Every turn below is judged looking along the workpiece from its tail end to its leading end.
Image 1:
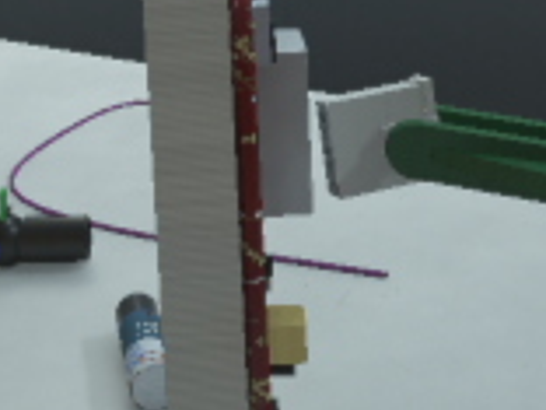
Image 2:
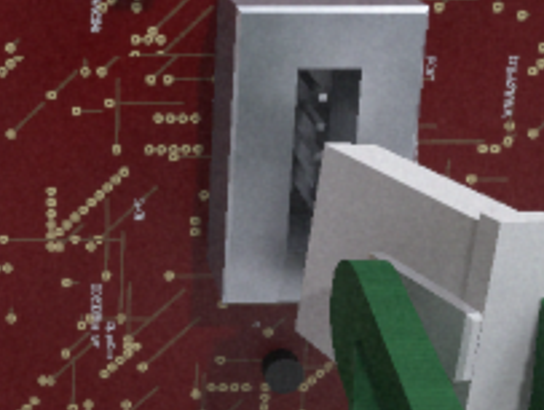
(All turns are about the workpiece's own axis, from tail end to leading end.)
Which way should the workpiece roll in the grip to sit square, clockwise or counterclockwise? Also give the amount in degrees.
counterclockwise, 6.8 degrees
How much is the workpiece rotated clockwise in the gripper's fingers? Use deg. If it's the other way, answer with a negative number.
+6.8
